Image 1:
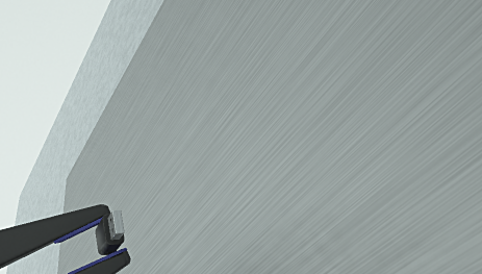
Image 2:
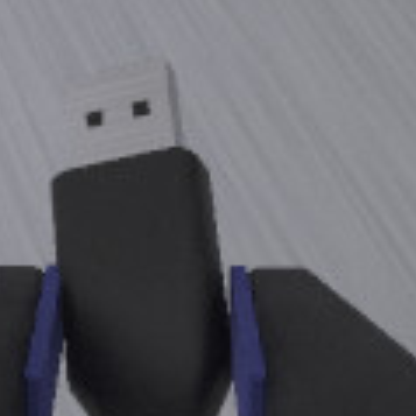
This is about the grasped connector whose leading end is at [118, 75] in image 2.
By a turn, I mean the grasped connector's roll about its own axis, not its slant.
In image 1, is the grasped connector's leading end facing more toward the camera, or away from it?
toward

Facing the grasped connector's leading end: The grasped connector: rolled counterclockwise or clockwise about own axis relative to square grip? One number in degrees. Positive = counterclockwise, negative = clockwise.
-17
